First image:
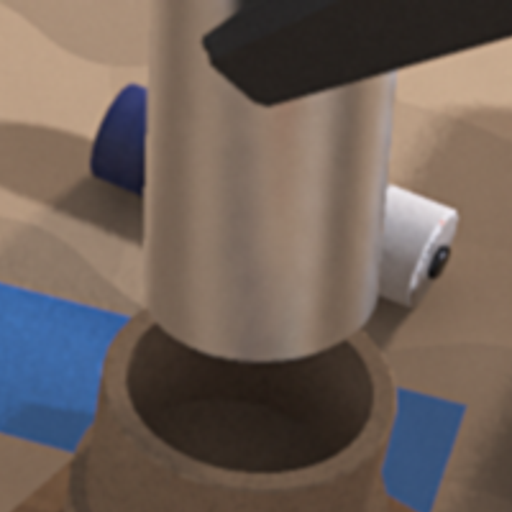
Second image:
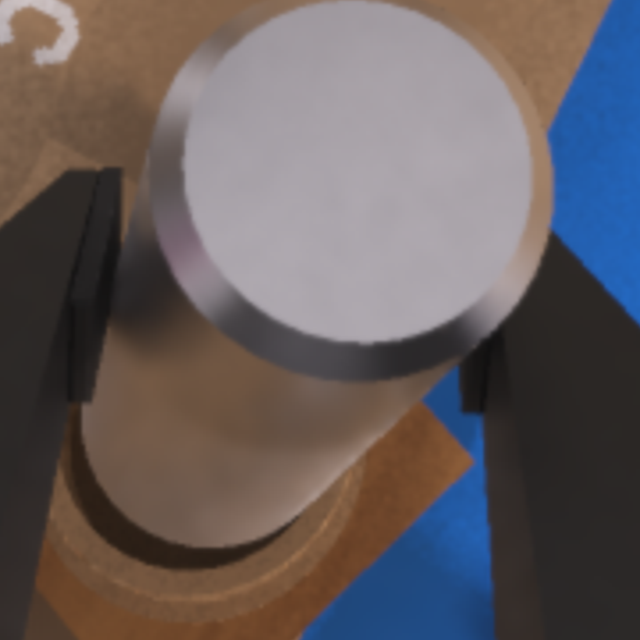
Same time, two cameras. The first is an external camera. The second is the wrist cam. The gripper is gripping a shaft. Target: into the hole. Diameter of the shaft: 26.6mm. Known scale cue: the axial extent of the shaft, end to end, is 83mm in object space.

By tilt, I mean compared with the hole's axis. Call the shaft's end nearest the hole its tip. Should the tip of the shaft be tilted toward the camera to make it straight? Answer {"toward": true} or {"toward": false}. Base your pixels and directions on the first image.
{"toward": false}

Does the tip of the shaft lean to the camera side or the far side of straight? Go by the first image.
It leans to the camera side, by 5°.

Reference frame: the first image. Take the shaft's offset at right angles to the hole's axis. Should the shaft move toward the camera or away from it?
toward

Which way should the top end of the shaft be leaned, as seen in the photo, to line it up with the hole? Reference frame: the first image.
Right

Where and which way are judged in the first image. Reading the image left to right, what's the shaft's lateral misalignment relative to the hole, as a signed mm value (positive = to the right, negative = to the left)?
-0.8 mm

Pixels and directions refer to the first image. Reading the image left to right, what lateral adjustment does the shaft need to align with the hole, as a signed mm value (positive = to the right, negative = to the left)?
+0.8 mm

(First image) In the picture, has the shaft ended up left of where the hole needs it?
Yes
